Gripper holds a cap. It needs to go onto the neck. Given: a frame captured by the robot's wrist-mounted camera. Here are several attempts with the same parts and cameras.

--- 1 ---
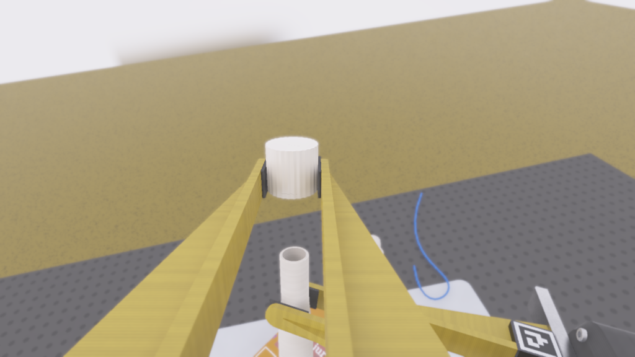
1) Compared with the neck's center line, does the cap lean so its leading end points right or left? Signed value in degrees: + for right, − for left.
0.0
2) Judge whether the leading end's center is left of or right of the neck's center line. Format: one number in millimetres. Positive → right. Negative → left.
0.0
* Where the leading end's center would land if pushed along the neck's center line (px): x=294, y=254
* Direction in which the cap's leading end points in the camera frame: [-0.01, 0.93, 0.37]

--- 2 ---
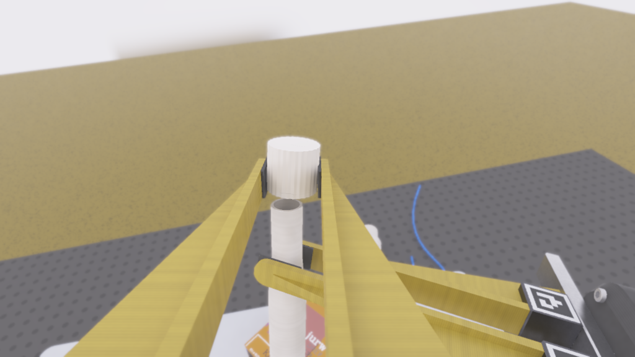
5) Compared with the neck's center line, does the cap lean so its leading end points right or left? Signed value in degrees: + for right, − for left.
-2.6
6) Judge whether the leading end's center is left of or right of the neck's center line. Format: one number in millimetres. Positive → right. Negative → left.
2.0
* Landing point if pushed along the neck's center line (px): x=291, y=199
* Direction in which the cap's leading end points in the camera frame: [-0.07, 0.93, 0.37]

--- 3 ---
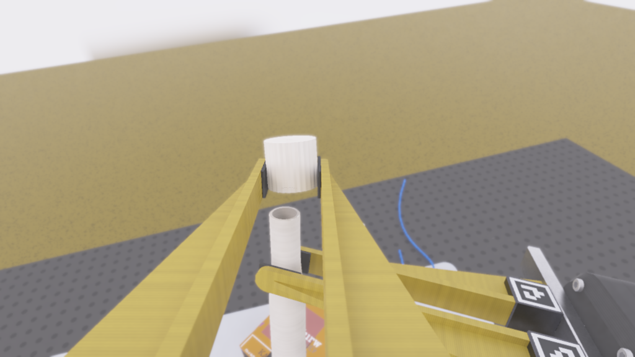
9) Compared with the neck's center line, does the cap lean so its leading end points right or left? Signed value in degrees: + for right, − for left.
2.8
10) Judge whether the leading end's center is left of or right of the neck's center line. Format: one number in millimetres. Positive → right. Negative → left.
3.6
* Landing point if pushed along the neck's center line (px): x=293, y=213
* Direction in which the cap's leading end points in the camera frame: [0.05, 0.97, 0.24]
